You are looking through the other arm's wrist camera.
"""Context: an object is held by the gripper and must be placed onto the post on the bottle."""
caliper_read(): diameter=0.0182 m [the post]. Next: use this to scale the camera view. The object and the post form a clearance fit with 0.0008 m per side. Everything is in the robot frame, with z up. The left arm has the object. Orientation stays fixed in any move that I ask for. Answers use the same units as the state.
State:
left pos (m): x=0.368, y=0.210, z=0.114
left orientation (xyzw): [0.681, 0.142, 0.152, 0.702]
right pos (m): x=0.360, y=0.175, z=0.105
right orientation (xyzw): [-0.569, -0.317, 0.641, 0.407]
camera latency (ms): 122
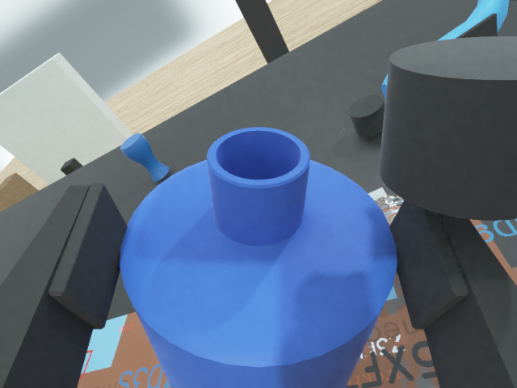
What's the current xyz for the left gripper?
x=0.368, y=0.210, z=0.114
